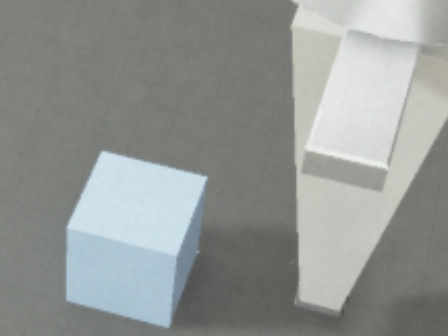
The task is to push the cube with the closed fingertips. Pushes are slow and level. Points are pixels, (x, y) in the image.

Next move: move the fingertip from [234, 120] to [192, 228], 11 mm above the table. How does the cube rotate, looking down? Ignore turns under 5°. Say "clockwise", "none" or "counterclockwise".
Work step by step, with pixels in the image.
In the image, it goes mostly down.
The center of mass is at [135, 239]. Projected to the push's height, it's at [135, 246].
The push's line passes right of the center of mass.
Pushing down, right of the center of mass, turns it clockwise.
Answer: clockwise
